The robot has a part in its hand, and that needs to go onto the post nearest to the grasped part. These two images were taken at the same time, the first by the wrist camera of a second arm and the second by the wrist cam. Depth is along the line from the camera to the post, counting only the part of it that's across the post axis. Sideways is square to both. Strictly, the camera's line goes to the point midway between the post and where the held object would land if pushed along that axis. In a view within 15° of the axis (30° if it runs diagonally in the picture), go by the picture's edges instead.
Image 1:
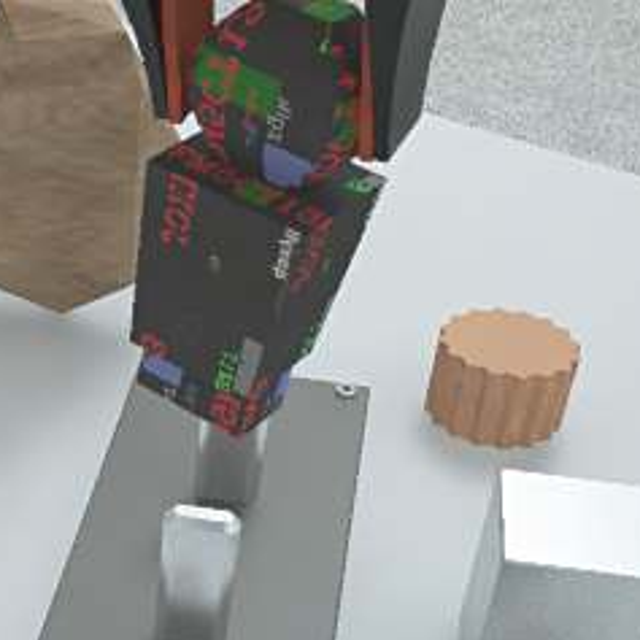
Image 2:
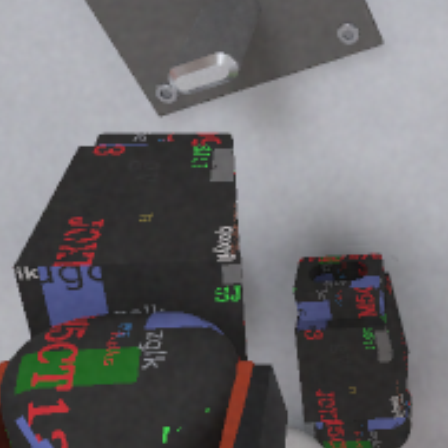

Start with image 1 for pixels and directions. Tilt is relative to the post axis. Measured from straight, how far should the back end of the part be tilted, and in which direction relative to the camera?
3.4°, away from the camera
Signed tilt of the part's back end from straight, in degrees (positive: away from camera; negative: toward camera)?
-3.4°
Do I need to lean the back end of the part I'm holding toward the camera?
No.
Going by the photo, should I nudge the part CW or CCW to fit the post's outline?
Nudge it 24.1° CCW.
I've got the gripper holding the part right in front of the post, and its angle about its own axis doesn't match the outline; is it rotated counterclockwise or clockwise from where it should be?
It's rotated 24.1° clockwise from where it should be.
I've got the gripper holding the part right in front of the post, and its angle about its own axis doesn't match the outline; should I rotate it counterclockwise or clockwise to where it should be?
Rotate it 24.1° counterclockwise.
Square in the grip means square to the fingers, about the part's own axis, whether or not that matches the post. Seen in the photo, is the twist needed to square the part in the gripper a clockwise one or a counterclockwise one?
It's a counterclockwise twist.
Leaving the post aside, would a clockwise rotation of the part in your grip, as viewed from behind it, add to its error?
Yes
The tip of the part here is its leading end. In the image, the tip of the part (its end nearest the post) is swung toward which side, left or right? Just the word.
left
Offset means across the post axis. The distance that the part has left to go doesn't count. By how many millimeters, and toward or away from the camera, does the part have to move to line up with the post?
2.3 mm away from the camera.
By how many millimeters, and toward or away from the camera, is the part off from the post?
2.3 mm toward the camera.
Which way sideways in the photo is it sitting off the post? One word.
left
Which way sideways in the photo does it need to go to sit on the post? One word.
right
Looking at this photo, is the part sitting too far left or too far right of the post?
It's sitting too far left.
